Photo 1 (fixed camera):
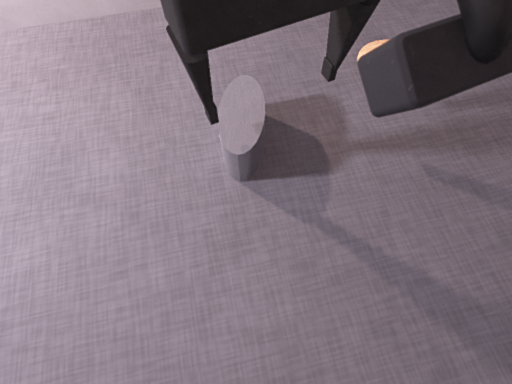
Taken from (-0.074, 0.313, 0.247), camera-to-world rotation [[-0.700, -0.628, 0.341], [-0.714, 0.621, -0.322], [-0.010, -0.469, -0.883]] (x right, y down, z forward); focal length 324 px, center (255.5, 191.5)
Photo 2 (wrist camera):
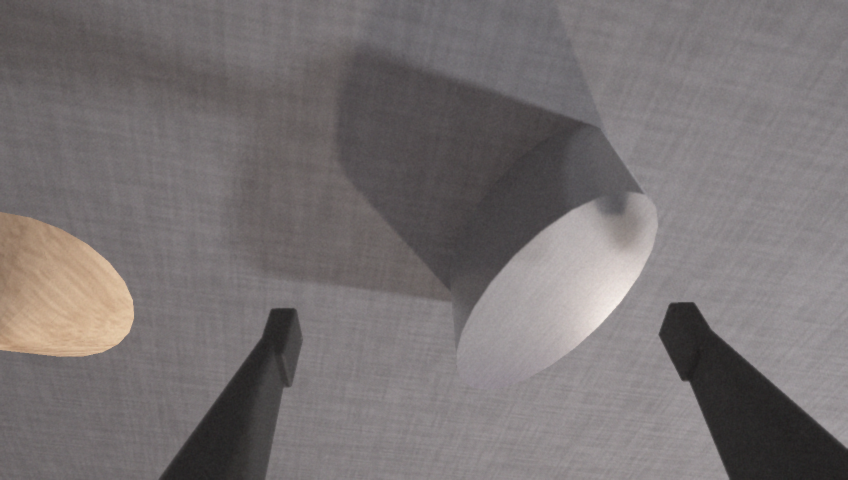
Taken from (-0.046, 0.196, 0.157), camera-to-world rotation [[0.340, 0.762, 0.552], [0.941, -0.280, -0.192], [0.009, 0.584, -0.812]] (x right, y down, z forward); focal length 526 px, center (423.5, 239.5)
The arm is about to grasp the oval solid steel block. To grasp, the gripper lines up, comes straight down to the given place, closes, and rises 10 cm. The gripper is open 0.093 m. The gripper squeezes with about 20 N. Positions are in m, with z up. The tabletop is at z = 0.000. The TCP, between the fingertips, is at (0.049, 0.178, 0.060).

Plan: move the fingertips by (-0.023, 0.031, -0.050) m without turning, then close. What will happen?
It slips out of the fingers as they lift.
